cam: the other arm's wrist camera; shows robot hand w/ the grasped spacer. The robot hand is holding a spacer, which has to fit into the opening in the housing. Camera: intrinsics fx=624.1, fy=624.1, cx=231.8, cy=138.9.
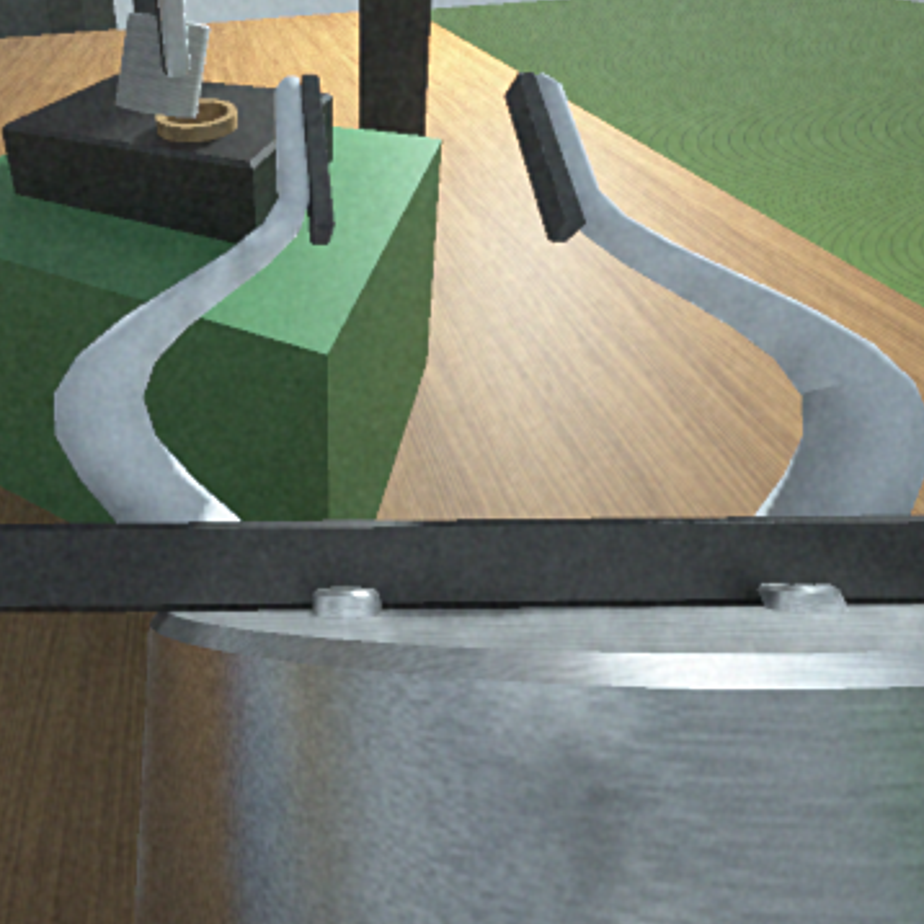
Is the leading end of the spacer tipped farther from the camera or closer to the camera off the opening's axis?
Closer
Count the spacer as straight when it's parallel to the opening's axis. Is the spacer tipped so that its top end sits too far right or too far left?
right
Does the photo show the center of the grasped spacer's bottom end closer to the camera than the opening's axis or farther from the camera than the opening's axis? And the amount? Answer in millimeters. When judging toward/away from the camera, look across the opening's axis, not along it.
Unclear from this view: somewhere between 44.0 mm closer and 34.0 mm closer. I'd look again from closer, or from another side.
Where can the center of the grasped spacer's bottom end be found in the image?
(156, 109)
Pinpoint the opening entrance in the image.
(196, 112)
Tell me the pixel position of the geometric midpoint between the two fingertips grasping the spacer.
(162, 61)
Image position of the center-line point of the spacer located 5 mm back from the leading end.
(159, 89)
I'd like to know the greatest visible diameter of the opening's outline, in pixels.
65 px
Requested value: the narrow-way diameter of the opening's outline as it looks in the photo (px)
22 px
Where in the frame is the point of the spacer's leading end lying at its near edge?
(157, 114)
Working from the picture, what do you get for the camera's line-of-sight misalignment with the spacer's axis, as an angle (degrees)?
84 degrees
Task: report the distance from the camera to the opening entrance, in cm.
19.3 cm
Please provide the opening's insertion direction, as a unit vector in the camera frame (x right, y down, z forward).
[0.07, 0.92, 0.38]
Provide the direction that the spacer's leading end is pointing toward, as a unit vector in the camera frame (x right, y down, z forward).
[-0.16, 0.98, 0.14]
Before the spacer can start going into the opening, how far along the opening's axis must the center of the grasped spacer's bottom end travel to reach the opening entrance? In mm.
14.5 mm
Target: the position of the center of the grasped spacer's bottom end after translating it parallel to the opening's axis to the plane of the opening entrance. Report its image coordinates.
(162, 163)
